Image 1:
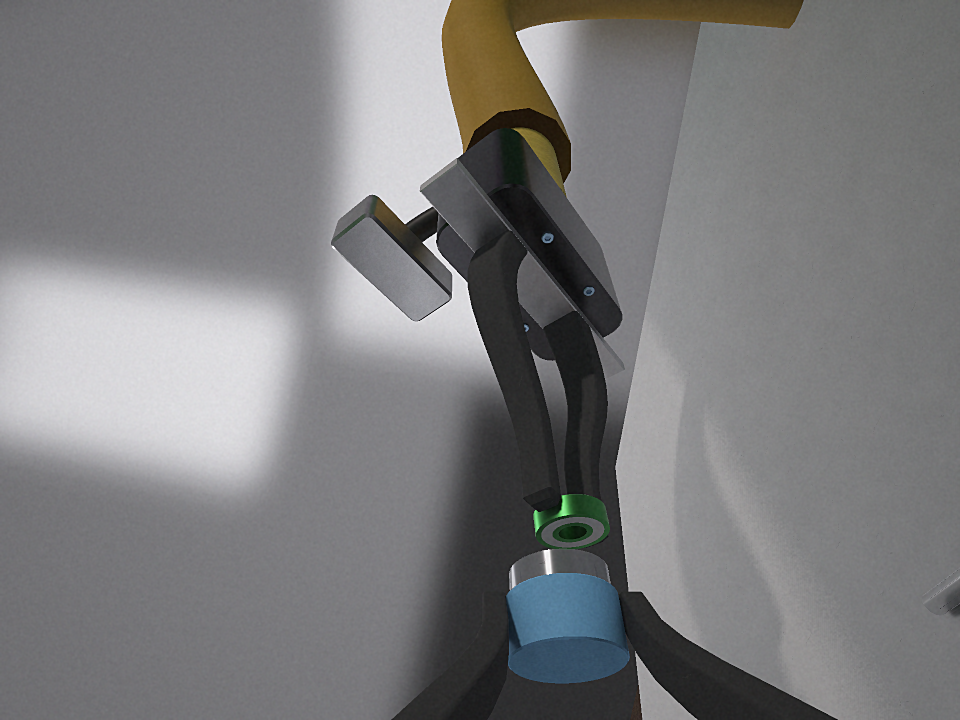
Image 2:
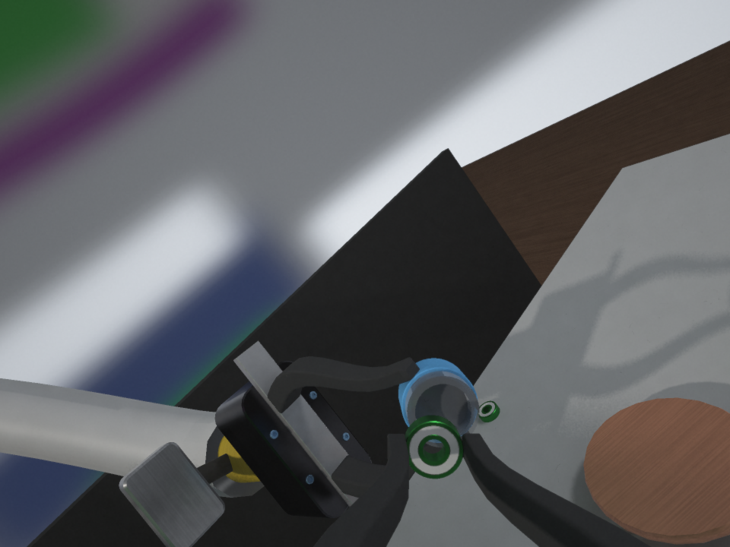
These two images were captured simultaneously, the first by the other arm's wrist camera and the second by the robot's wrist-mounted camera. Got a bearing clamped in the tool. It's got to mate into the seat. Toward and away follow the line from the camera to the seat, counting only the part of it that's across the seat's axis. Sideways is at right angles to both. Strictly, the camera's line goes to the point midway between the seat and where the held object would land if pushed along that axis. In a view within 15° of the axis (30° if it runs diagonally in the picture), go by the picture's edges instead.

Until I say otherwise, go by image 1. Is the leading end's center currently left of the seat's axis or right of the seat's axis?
Right
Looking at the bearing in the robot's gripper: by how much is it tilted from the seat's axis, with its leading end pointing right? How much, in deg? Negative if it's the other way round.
2
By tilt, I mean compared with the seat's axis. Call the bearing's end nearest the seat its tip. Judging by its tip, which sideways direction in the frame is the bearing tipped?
Right
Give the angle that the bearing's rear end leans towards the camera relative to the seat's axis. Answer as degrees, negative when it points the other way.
3
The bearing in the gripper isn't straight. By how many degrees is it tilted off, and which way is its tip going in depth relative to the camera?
3°, tip away from the camera
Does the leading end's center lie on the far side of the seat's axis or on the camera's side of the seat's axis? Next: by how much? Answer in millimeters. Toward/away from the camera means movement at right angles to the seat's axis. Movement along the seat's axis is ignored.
Camera's side, 9.0 mm
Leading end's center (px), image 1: [572, 532]
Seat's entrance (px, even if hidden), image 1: [558, 573]
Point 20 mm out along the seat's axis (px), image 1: [551, 512]
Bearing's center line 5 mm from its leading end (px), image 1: [570, 516]
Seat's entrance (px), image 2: [443, 411]
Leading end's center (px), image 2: [432, 442]
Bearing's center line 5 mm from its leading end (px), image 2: [433, 448]
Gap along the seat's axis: 7.3 mm
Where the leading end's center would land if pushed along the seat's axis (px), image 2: [429, 435]
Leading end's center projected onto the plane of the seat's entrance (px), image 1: [576, 556]
